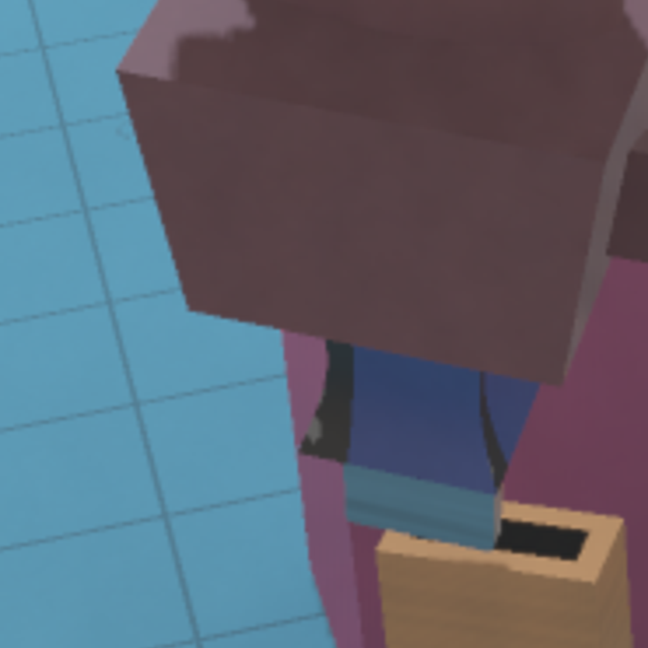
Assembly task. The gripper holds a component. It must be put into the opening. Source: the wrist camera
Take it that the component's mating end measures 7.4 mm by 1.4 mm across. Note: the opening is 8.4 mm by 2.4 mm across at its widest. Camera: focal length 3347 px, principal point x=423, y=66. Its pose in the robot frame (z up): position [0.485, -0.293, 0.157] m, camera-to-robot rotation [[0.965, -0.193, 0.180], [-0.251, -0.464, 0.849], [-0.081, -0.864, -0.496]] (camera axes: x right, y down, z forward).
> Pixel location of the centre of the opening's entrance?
x=500, y=534
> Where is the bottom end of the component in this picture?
x=423, y=527
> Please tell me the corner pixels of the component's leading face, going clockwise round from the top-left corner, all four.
x=353, y=501, x=501, y=533, x=493, y=553, x=344, y=521
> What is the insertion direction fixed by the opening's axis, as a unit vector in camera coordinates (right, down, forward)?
[0.08, 0.86, 0.50]
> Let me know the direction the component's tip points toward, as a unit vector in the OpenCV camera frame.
[0.00, 0.79, 0.62]
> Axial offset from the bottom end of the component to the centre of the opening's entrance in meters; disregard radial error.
0.0016 m
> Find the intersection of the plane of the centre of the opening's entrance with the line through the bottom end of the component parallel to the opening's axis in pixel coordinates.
x=425, y=554
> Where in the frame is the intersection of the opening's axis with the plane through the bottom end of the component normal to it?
x=497, y=507
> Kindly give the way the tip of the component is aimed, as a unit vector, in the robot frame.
[-0.04, 0.16, -0.99]
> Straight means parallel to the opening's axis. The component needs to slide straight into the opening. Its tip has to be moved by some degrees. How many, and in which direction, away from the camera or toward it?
8 degrees, toward the camera.
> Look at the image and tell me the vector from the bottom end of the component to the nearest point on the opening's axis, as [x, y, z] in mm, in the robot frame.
[3.8, 0.3, 0.0]
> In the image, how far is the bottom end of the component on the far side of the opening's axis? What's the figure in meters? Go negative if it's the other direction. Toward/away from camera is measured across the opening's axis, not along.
-0.0010
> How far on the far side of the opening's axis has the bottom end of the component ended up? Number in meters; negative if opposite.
-0.0010
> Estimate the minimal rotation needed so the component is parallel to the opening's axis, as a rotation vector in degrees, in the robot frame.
[-9, -2, 0]
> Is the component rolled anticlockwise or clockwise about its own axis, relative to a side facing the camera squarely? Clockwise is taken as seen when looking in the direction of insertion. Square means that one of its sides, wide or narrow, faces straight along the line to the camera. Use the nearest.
Clockwise
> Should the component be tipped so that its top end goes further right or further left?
left
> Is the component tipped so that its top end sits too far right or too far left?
right
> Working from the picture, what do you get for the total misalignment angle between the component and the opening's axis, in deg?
9°
